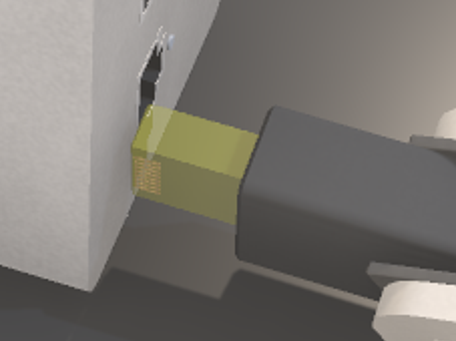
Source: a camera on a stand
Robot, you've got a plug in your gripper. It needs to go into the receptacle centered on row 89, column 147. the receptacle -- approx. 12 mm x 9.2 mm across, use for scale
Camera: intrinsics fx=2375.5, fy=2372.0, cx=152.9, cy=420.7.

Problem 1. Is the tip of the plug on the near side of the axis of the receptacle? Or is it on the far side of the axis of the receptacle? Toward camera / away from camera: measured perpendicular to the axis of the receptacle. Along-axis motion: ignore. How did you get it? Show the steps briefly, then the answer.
Tip at (139, 149), receptacle at (147, 89)
Gap along the axis ≈ 1.9 mm
Pushed straight in, it lands at (125, 145)
Its miss has a component of 5.5 px to the near side
Scale that way ≈ 1.48 px/mm
Offset = 5.5 / 1.48 = 3.7 mm
So: Near side

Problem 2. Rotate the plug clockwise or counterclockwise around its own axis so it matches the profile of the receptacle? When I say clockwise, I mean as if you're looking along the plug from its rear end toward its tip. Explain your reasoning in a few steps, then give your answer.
Across its tip, its midline runs from (127, 177) to (150, 121)
Matched to the receptacle, that would run from (127, 175) to (150, 124)
So it's rolled about 7° counterclockwise
So: Clockwise

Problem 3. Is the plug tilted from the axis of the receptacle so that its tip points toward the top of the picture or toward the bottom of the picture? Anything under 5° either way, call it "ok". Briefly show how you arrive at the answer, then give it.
Tip at (139, 149)
30 mm back along its center line: (365, 215)
If it were straight, that would be at (365, 215)
The difference has a component of 0.0 px toward the bottom of the picture
At about 8.03 px/mm, that's 0.0 / 8.03 = 0.0 mm
Its rear end leans asin(0.0 / 30) = 0° that way
So: ok
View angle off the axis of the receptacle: 79°
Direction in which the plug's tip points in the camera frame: [-0.94, -0.29, 0.15]
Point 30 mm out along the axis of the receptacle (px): (371, 154)
